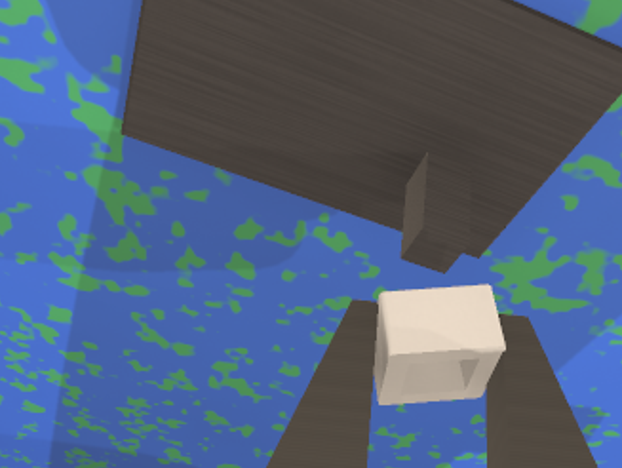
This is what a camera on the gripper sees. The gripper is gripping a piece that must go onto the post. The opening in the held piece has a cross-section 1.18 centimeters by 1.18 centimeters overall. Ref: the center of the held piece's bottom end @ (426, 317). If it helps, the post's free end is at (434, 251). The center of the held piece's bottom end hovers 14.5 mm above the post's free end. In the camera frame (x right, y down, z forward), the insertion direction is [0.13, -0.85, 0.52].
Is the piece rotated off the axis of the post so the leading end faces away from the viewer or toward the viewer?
Toward
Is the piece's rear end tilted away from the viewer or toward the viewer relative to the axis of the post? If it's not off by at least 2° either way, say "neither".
Away
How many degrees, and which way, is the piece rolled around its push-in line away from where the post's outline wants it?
18° counterclockwise.
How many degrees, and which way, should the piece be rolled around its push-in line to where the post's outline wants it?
18° clockwise.
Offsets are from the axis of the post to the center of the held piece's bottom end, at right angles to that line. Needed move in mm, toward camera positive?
1.2 mm
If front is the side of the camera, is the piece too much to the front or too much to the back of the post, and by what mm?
Too much to the back, 1.2 mm.
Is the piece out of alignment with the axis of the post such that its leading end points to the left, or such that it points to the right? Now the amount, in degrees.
12° left
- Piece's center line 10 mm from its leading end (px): (436, 366)
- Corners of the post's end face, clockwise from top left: (422, 227), (469, 244), (444, 274), (400, 258)
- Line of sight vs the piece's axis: 60°
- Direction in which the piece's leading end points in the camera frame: [-0.09, -0.89, 0.45]
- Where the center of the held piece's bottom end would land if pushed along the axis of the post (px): (430, 256)
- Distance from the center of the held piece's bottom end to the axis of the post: 1.4 mm
